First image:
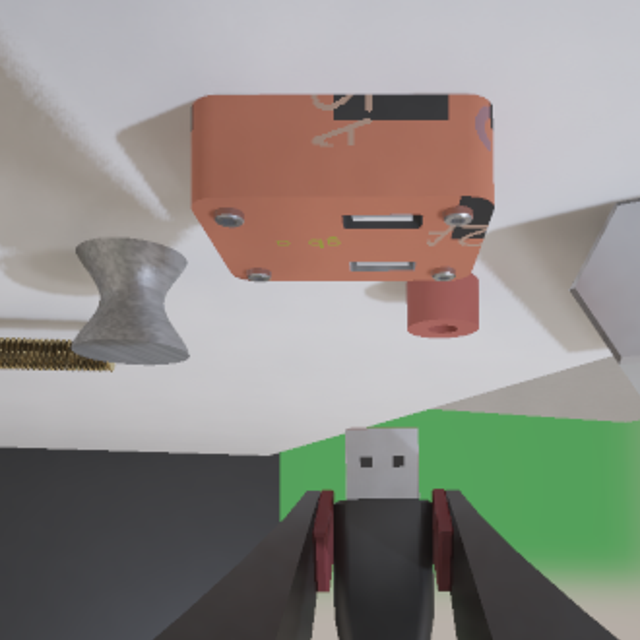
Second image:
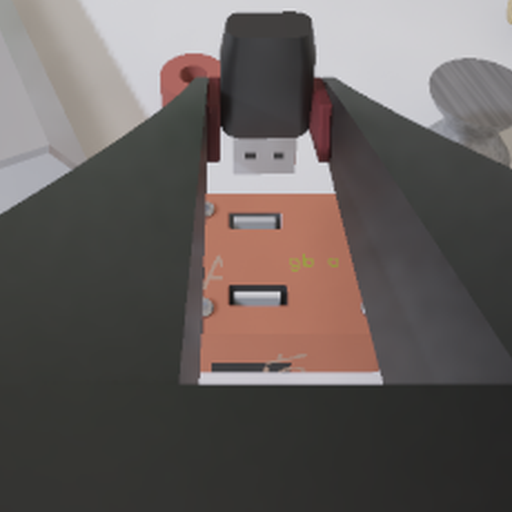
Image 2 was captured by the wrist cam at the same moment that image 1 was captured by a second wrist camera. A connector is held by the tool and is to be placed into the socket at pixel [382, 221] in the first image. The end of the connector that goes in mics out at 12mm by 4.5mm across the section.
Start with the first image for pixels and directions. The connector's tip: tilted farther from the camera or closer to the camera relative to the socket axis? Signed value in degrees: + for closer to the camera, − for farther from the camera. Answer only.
-3

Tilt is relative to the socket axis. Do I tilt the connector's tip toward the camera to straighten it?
Yes.

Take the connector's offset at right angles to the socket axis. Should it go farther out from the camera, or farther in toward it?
Farther in toward the camera, 8 mm.

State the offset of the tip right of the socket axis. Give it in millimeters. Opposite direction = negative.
0

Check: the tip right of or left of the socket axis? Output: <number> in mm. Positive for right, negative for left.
0
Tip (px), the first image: (381, 429)
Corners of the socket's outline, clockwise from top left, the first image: (341, 215), (423, 214), (421, 228), (343, 228)
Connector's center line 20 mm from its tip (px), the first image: (383, 549)
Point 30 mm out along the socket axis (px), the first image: (384, 409)
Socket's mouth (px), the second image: (258, 295)
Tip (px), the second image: (263, 165)
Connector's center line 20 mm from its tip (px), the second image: (266, 94)
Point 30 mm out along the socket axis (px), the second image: (262, 203)
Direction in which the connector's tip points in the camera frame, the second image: [0.01, 0.74, 0.68]
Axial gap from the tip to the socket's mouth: 32 mm
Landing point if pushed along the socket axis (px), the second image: (258, 265)
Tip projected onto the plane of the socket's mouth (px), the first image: (380, 240)

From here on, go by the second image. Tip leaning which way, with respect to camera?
Away from the camera.

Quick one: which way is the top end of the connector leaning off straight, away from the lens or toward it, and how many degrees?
Toward the lens, 3°
